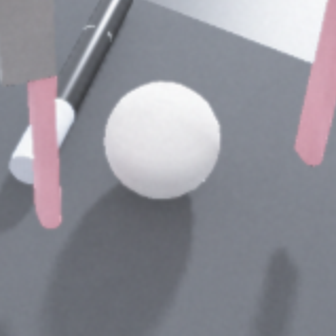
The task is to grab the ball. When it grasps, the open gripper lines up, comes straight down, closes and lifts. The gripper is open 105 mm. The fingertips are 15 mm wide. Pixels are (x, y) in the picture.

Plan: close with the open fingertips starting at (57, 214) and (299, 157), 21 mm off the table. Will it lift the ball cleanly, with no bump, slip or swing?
No
